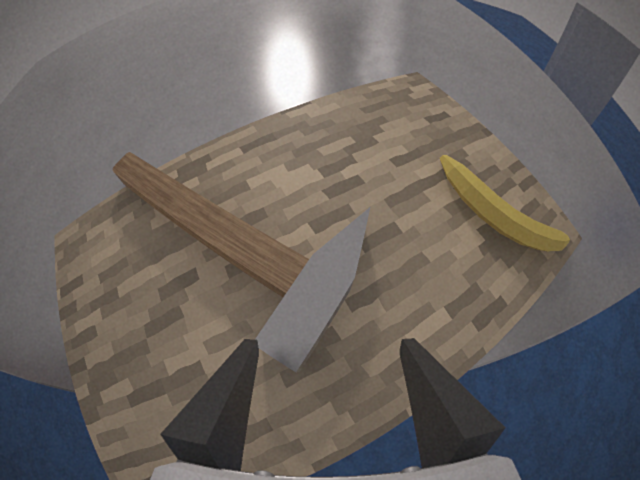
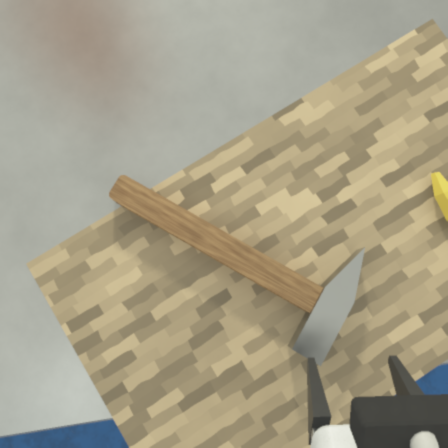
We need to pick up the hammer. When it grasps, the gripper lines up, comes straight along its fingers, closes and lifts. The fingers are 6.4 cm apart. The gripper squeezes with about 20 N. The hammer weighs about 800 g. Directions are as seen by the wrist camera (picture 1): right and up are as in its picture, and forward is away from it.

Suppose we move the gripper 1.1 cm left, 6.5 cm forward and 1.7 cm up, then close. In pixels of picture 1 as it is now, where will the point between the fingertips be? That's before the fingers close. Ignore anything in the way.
(309, 286)

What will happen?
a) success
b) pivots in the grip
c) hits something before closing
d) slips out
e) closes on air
d
